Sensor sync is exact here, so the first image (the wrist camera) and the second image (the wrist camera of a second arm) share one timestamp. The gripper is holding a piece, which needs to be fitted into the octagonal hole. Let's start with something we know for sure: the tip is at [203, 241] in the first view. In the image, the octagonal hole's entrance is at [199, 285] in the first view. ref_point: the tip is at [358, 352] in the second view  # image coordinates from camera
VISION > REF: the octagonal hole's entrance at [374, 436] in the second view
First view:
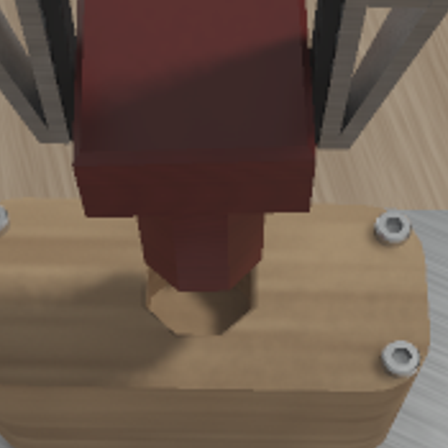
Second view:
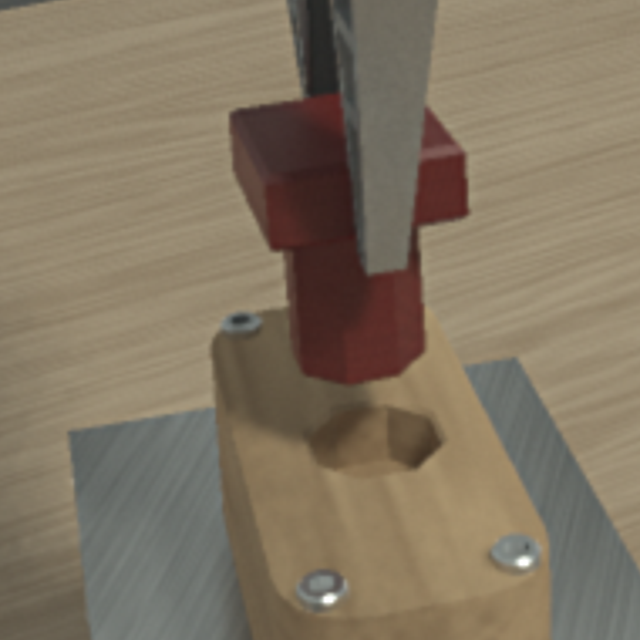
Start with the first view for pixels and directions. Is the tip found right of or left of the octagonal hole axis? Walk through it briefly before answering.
Tip at [203, 241], octagonal hole at [199, 285]
Gap along the axis ≈ 14.0 mm
Pushed straight in, it lands at [203, 294]
Its miss has a component of 4.1 px right
Scale that way ≈ 5.97 px/mm
Offset = 4.1 / 5.97 = 0.7 mm
Answer: right

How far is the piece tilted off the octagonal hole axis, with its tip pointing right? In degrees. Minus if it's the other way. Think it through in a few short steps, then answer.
Tip at [203, 241]
30 mm back along its center line: [193, 84]
If it were straight, that would be at [201, 81]
The difference has a component of 7.8 px left
At about 8.55 px/mm, that's 7.8 / 8.55 = 0.9 mm
Its tail end leans asin(0.9 / 30) = 2° that way, so its tip points right
Answer: +2

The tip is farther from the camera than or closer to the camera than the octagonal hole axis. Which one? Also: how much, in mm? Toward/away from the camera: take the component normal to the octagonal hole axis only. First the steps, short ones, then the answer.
The first view: tip at [203, 241], octagonal hole at [199, 285]
The second view: tip at [358, 352], octagonal hole at [374, 436]
Let g be the gap along the axis, d the offset away from the first view's camera, and s the offset to the right in the first view
s ≈ 0.7 mm
In the first view it looks 6.3 mm out along the axis: 0.55 g + 0.83 d = 6.3
In the second view it looks 11.3 mm out along the axis: 0.85 g + 0.11 d - 0.52 s = 11.3
Solving: g = 13.9 mm, d = -1.6 mm
Answer: closer, 1.6 mm

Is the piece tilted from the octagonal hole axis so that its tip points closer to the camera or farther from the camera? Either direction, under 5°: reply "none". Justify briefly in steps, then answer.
If it were straight, the piece would be seen about 36° from end-on
It's seen about 36° from end-on
Its tail end leans 36 - 36 = 0°
Answer: none

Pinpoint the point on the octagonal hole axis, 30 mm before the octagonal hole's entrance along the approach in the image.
[197, 155]

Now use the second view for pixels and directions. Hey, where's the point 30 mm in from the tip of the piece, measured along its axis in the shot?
[344, 151]

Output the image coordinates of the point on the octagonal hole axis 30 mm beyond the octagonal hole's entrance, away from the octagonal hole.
[364, 244]

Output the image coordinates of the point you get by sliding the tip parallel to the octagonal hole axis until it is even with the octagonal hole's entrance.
[363, 441]
